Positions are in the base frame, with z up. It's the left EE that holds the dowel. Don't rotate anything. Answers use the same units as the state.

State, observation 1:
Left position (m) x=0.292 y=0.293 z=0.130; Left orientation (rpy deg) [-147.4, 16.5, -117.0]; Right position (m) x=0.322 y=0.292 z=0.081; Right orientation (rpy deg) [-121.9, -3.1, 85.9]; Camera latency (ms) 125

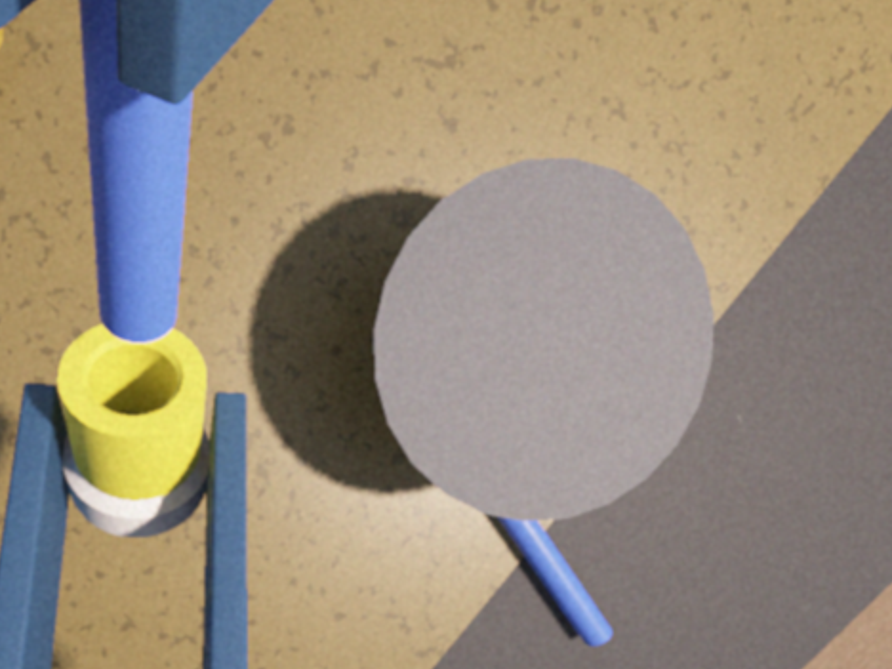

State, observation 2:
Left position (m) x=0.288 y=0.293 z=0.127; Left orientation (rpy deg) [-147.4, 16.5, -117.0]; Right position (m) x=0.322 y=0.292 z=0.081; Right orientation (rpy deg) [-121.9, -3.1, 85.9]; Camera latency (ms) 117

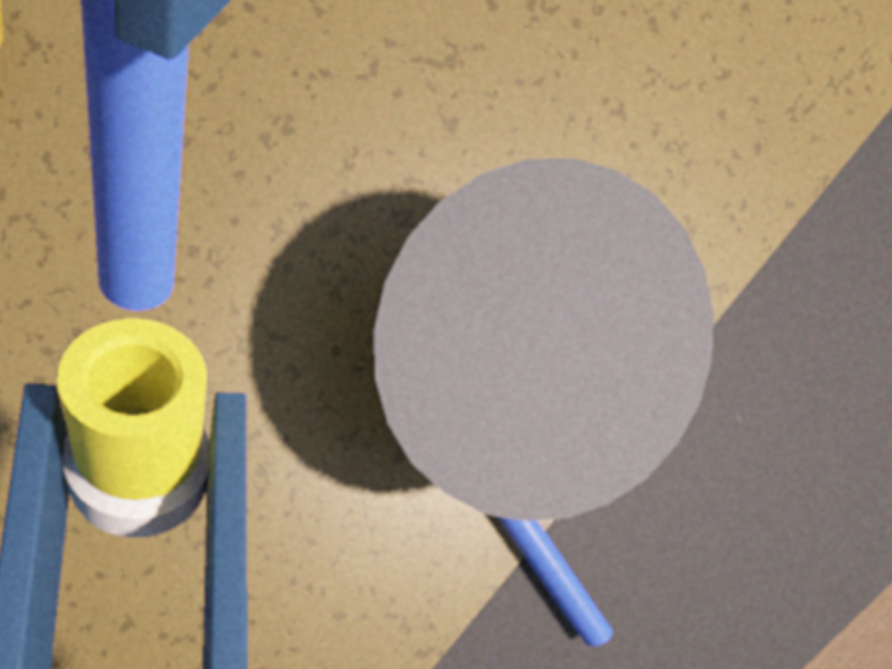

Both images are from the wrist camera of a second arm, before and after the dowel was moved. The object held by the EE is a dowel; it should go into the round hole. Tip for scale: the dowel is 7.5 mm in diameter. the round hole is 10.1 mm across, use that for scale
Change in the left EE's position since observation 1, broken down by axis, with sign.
x=-0.004 y=0.000 z=-0.003
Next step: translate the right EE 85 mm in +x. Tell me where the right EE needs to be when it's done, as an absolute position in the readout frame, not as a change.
x=0.407 y=0.292 z=0.081
